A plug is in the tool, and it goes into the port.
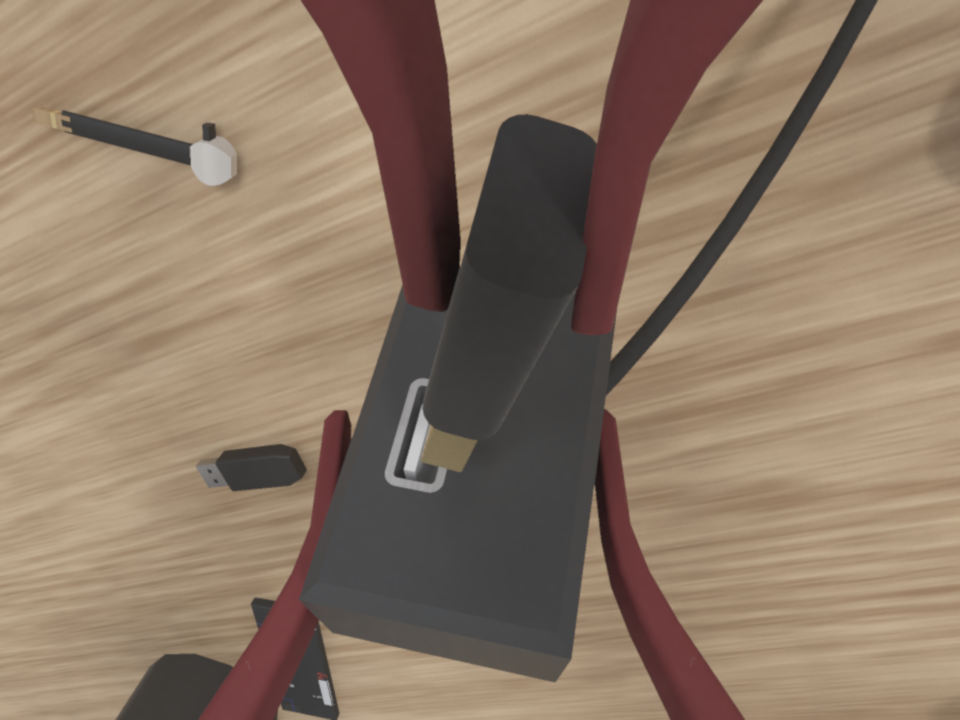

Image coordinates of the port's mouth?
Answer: (426, 432)

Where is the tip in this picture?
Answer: (453, 416)

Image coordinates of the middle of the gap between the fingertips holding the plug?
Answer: (513, 295)

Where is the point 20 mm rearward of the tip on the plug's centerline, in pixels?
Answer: (489, 324)

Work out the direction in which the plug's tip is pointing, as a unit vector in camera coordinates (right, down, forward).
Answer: [-0.18, 0.46, 0.87]

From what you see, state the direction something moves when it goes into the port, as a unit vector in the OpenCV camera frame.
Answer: [0.01, 0.51, 0.86]

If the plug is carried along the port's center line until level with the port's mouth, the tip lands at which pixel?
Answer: (456, 449)

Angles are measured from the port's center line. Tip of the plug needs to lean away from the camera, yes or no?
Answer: No

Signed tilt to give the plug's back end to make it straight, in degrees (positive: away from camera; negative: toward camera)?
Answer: +5°

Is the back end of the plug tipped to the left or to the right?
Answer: right

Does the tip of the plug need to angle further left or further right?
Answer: Further right

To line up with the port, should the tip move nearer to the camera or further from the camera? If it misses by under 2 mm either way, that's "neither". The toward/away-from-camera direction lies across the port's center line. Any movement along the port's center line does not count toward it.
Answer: Further
